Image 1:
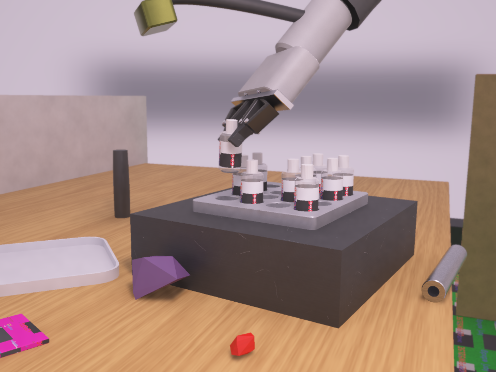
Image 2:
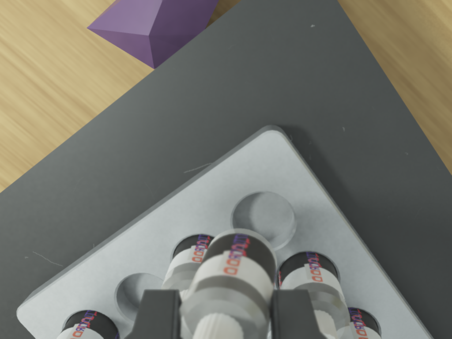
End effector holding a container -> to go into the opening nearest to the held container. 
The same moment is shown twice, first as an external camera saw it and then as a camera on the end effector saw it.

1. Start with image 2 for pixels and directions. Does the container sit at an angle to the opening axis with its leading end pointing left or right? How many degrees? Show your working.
Leading end at (242, 258)
30 mm back along its center line: (226, 313)
If it were straight, that would be at (237, 313)
The difference has a component of 11.9 px left
At about 3.99 px/mm, that's 11.9 / 3.99 = 3.0 mm
Its tail end leans asin(3.0 / 30) = 6° that way, so its leading end points right
=> 6° right
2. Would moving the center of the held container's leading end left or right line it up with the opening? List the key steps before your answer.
Leading end at (242, 258), opening at (263, 222)
Gap along the axis ≈ 28.4 mm
Pushed straight in, it lands at (244, 223)
Its miss has a component of 18.6 px left
Scale that way ≈ 2.68 px/mm
Offset = 18.6 / 2.68 = 6.9 mm
=> Right
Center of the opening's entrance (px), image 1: (226, 198)
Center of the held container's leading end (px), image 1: (229, 171)
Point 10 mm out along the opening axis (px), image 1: (227, 188)
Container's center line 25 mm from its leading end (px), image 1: (230, 146)
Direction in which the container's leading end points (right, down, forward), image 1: [-0.05, 0.96, 0.26]
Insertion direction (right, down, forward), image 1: [-0.01, 0.99, 0.17]
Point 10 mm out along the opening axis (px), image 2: (263, 233)
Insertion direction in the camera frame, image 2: [0.07, -0.27, 0.96]
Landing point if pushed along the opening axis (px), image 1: (229, 199)
